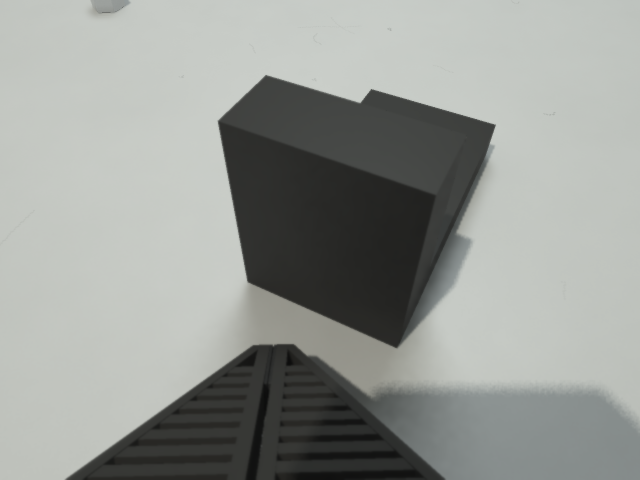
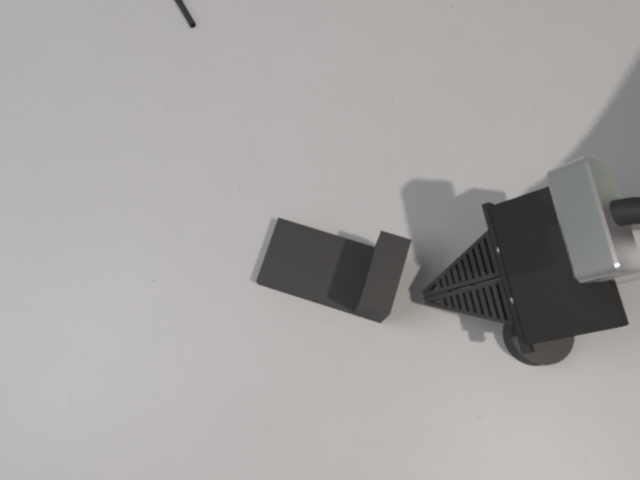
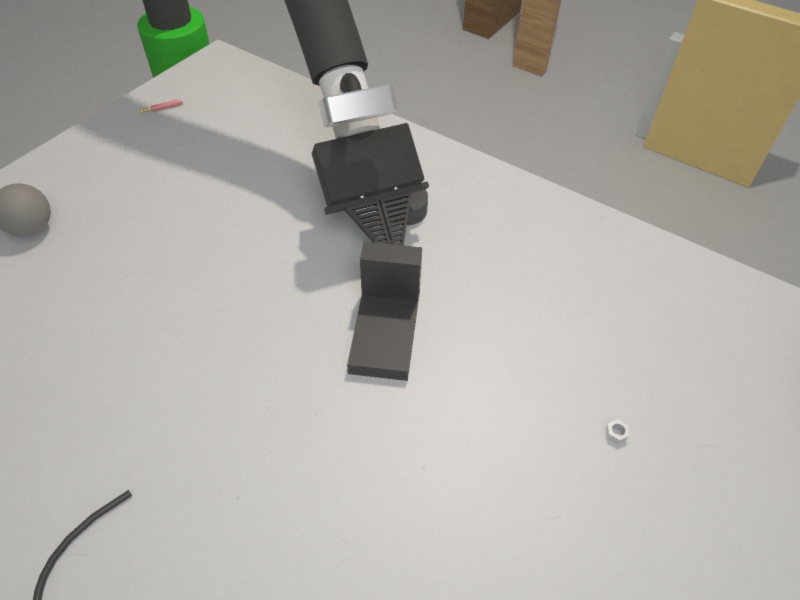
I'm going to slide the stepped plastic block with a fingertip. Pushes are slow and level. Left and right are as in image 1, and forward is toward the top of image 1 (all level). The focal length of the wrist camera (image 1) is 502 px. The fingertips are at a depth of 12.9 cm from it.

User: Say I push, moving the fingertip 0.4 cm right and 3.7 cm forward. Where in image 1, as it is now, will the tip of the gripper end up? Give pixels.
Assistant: (294, 247)

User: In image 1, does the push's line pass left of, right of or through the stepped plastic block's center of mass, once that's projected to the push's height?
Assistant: Left of it

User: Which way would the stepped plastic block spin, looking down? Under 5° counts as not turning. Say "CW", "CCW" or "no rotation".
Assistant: CW

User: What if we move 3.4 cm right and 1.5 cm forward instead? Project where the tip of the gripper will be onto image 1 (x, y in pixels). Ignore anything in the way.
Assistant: (400, 310)

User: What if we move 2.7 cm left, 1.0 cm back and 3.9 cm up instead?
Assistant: (109, 309)

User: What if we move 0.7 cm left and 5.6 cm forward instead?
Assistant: (263, 203)

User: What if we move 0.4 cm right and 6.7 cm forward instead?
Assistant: (297, 180)

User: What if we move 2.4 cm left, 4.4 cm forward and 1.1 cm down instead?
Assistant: (210, 250)
